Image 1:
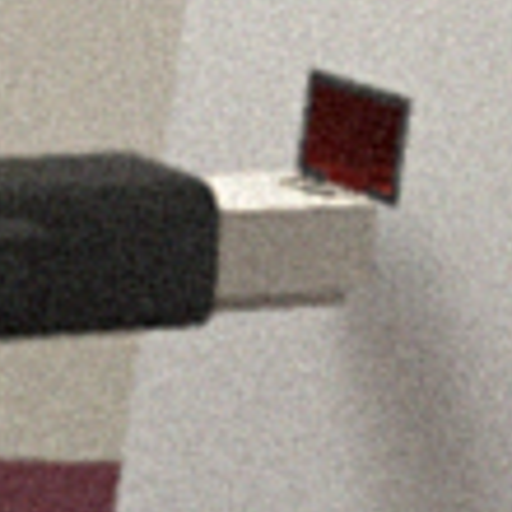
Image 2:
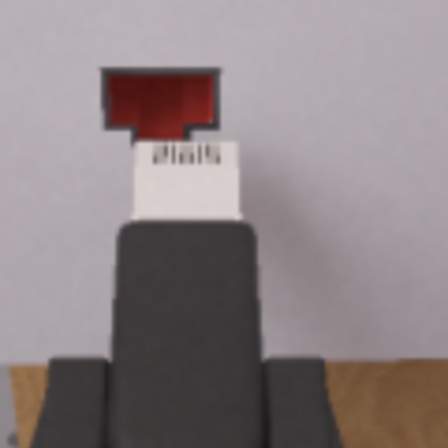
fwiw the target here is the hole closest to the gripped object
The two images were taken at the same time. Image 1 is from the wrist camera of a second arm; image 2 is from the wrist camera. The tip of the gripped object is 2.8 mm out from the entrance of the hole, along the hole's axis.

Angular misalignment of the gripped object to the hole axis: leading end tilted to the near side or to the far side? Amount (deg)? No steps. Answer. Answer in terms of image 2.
6° to the near side

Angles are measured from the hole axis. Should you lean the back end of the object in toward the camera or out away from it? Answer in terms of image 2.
toward

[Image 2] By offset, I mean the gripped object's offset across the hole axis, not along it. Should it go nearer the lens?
Yes

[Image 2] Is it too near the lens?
No

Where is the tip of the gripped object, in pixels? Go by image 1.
(333, 228)

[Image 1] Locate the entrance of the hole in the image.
(352, 136)

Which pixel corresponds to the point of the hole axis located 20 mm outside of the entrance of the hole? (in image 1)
(141, 121)

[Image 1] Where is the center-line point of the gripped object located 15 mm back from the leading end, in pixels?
(169, 237)

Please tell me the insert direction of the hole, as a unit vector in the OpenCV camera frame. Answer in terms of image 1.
[0.91, 0.11, 0.41]

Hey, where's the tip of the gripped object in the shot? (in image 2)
(186, 161)

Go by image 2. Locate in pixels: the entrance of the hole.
(160, 99)

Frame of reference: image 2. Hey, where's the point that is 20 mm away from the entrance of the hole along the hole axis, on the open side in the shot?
(162, 206)

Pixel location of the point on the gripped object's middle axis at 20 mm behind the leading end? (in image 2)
(186, 287)

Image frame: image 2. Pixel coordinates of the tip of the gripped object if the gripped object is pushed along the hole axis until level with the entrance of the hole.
(186, 147)

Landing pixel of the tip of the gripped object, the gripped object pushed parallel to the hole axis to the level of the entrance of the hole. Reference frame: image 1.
(362, 229)
